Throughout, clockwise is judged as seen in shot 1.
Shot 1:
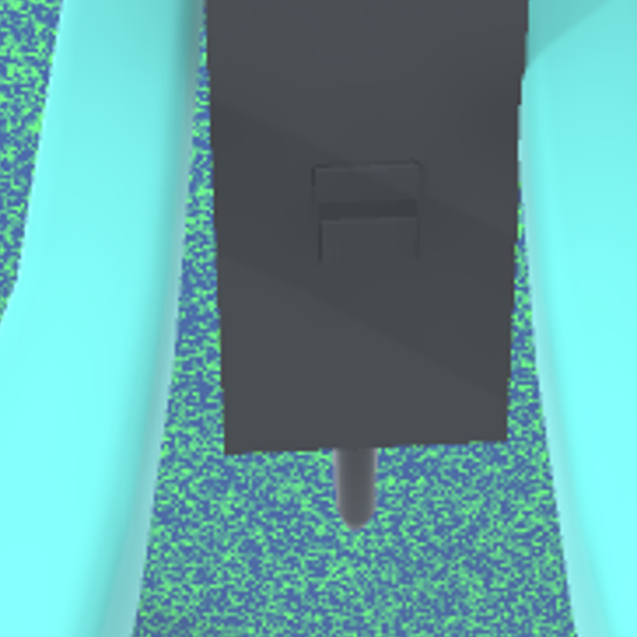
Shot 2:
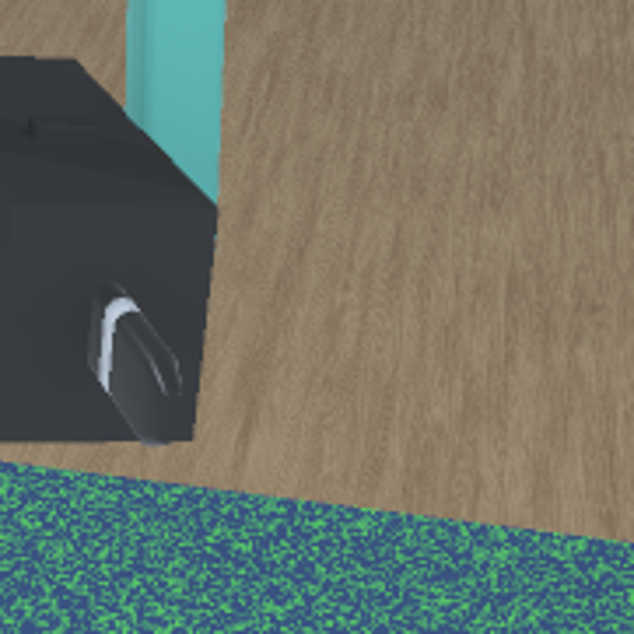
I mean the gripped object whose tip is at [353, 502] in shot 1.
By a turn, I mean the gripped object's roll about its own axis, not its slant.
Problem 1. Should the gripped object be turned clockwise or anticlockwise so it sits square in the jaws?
clockwise

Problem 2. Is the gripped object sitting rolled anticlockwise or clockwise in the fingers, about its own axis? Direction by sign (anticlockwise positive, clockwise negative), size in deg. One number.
4
